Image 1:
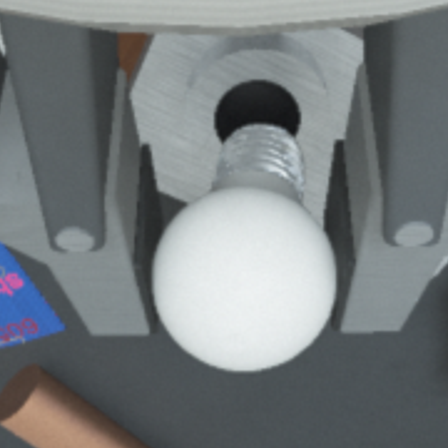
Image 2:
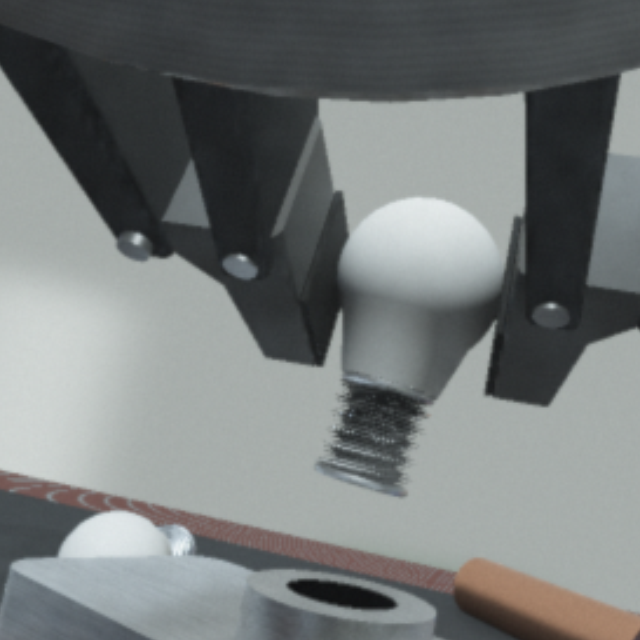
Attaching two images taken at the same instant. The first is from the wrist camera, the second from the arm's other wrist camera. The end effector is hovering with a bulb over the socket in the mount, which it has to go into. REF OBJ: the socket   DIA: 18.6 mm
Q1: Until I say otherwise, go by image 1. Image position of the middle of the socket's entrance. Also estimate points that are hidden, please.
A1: [257, 121]
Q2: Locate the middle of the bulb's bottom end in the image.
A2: [262, 161]
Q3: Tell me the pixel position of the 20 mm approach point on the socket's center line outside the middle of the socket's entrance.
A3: [259, 170]
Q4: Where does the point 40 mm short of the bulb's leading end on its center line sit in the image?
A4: [240, 298]
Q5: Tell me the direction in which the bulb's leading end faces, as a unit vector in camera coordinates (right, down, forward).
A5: [0.12, -0.66, 0.74]
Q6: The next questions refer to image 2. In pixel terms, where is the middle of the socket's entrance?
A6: [342, 593]
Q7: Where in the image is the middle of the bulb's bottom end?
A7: [359, 483]
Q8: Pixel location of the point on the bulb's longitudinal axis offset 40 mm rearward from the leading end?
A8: [427, 258]
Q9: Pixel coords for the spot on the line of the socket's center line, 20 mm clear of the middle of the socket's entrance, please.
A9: [365, 470]
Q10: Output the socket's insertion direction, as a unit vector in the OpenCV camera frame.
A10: [-0.18, 0.97, -0.15]
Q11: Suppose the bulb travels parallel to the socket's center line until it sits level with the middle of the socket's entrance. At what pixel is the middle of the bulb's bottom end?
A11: [338, 593]
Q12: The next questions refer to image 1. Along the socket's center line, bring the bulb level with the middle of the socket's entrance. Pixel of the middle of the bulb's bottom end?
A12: [259, 118]
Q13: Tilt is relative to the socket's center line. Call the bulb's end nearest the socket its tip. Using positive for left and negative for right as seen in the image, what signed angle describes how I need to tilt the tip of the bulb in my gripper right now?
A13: 6.2°
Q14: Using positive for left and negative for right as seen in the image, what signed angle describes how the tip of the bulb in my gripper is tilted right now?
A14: -6.2°
